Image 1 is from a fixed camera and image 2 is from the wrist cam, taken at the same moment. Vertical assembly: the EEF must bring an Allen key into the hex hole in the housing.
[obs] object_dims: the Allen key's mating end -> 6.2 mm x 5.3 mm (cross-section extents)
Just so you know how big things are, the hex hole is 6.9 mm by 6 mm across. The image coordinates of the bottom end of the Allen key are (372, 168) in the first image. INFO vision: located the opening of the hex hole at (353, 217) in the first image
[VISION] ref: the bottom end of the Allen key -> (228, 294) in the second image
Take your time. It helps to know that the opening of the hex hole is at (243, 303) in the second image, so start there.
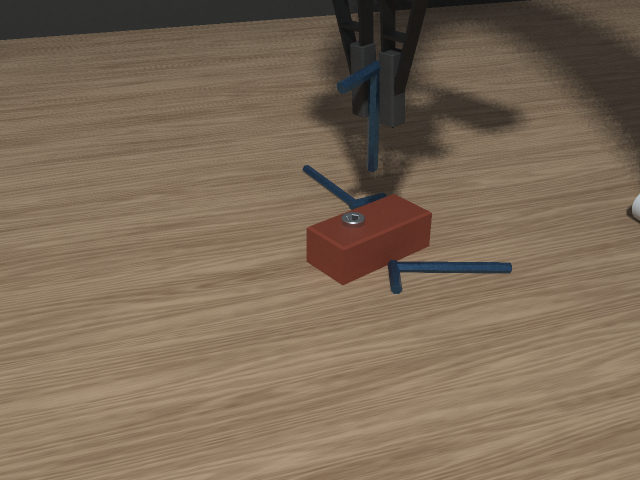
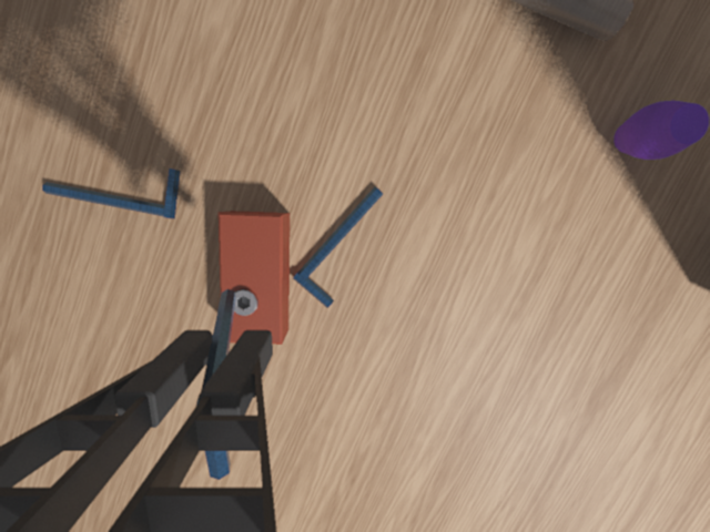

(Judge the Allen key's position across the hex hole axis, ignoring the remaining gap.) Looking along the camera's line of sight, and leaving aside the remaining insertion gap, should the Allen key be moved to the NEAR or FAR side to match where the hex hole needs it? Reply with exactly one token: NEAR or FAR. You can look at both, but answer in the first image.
NEAR
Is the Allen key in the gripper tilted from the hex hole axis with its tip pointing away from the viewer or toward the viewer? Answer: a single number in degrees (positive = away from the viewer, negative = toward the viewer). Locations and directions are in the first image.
18
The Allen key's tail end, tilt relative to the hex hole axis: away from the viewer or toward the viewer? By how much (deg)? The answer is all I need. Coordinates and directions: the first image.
Toward, 18 degrees
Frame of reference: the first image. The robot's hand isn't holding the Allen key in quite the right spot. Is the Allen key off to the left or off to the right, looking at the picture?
It's off to the right.
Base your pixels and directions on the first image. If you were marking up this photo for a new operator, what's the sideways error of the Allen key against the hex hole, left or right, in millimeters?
Right, 9.3 mm
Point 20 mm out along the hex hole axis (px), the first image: (354, 184)
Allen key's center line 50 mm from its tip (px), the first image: (374, 93)
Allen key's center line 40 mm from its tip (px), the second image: (218, 353)
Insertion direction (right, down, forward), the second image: [-0.02, -0.18, 0.98]
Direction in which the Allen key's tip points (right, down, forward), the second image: [-0.23, -0.39, 0.89]
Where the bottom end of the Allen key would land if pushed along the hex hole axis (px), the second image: (246, 281)
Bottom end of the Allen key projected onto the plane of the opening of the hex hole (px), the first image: (370, 212)
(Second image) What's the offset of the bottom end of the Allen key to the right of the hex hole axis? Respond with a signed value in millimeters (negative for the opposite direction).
2.0
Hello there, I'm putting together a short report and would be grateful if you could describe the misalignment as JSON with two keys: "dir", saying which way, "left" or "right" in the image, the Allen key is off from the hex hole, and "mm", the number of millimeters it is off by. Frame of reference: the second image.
{"dir": "right", "mm": 2.0}
